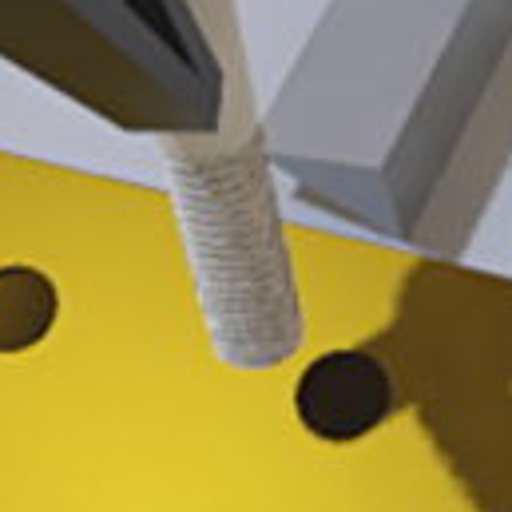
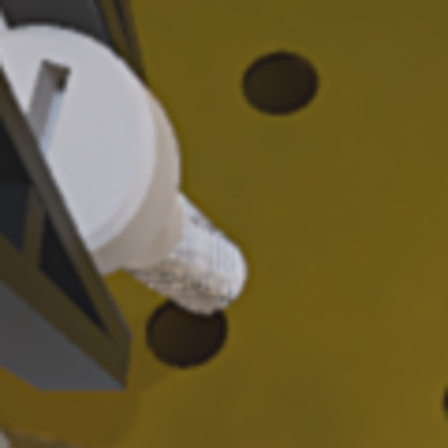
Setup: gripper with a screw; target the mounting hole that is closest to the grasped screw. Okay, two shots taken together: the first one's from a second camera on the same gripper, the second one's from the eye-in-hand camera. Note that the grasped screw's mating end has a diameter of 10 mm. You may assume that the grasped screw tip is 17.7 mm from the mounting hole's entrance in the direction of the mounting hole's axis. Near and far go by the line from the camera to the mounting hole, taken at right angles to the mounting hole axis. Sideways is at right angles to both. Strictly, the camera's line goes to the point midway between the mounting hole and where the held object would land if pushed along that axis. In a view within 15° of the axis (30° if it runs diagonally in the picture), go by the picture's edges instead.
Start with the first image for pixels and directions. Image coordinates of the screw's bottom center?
(259, 336)
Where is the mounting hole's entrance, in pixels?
(342, 394)
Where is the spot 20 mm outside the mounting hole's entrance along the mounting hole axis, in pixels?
(310, 343)
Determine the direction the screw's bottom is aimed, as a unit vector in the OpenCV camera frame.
[-0.02, 0.65, 0.76]
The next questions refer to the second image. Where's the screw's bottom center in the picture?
(205, 273)
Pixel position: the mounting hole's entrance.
(186, 331)
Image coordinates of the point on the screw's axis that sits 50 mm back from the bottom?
(77, 175)
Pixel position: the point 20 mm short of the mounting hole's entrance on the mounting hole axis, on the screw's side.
(153, 252)
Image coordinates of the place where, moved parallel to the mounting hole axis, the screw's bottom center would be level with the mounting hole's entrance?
(230, 340)
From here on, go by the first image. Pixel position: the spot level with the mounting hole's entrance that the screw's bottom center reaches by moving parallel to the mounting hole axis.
(292, 382)
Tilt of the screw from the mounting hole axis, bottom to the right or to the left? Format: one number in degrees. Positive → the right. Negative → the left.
-1.2
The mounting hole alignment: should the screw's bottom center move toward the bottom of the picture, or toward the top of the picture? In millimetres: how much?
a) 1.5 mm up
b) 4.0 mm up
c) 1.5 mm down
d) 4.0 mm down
c
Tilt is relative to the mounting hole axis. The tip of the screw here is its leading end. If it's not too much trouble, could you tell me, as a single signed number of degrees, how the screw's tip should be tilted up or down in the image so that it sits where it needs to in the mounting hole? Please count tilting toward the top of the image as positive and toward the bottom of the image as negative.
+21.2°
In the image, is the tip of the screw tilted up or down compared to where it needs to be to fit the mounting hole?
down
